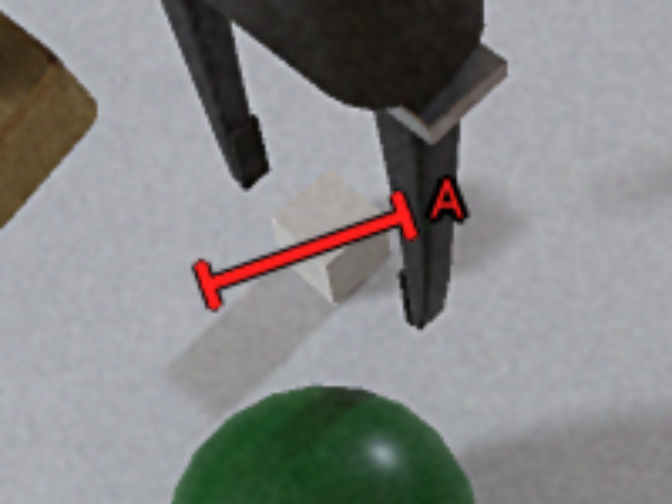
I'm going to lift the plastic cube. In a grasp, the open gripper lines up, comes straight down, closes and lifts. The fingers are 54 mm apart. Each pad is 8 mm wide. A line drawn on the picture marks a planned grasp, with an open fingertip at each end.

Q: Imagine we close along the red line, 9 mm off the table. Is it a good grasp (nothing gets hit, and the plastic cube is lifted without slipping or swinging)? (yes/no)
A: yes
